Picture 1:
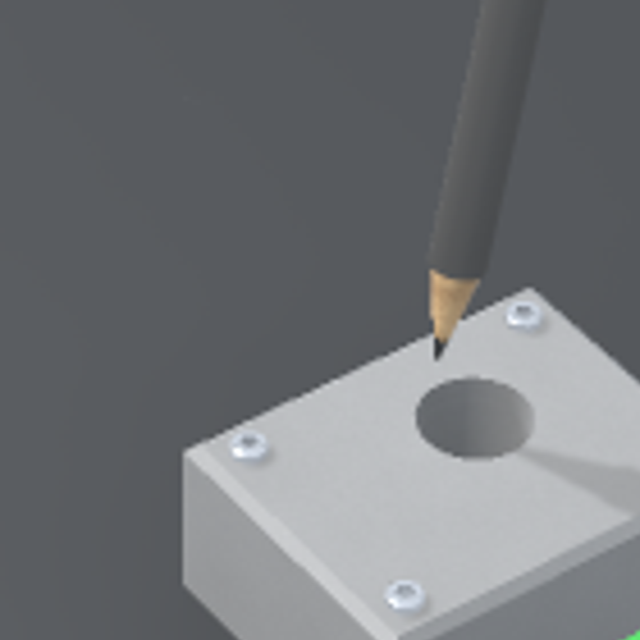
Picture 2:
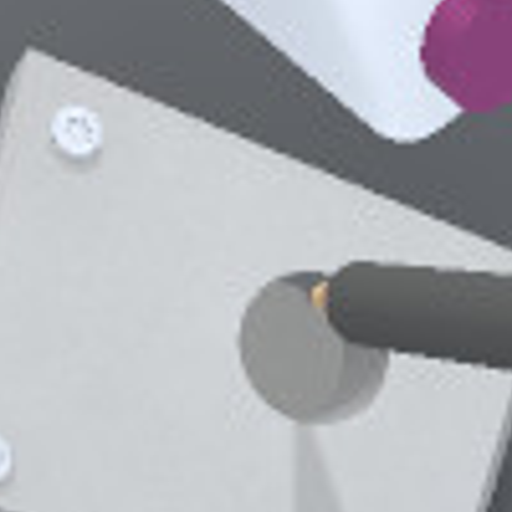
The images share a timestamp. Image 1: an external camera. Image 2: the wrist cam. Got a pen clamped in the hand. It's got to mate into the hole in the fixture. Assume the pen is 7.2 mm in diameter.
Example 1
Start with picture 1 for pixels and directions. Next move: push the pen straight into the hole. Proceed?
Not yet. Tilt the pen's rear end 8 degrees to the left and 5 degrees nearer to the camera, pivoting on its leading end. Move the pen 4.8 mm to the right. Then guide it straight in.
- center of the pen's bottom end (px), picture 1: (437, 358)
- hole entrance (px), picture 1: (475, 418)
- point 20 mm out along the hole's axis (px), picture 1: (481, 290)
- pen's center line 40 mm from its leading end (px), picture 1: (497, 80)
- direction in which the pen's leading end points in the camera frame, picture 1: [-0.15, 0.82, 0.55]
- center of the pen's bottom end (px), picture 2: (308, 296)
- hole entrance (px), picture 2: (314, 348)
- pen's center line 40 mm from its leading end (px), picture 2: (482, 319)
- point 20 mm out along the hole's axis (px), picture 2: (358, 345)
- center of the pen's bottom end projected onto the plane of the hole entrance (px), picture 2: (291, 299)
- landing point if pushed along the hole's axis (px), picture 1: (434, 412)
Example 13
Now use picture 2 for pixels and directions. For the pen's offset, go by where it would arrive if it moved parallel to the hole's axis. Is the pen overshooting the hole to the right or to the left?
left
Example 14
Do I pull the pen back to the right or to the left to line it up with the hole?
right
